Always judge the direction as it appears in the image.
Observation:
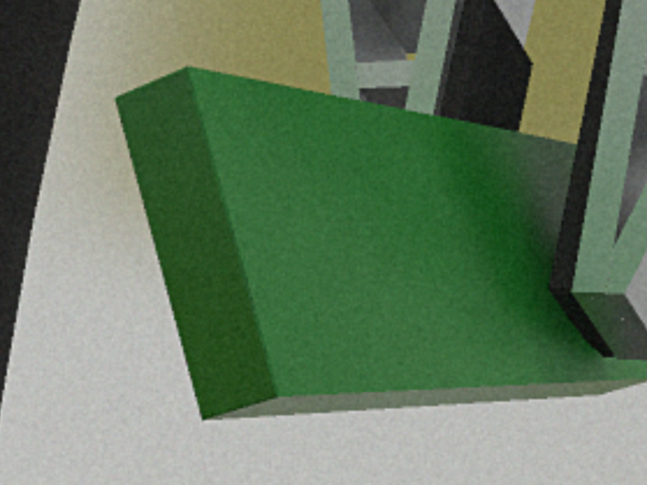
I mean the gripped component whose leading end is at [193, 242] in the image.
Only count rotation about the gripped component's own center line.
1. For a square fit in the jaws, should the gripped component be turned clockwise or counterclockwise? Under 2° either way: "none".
clockwise
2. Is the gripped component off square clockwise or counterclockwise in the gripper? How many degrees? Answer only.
counterclockwise, 19°
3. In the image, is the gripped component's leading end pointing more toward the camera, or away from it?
toward
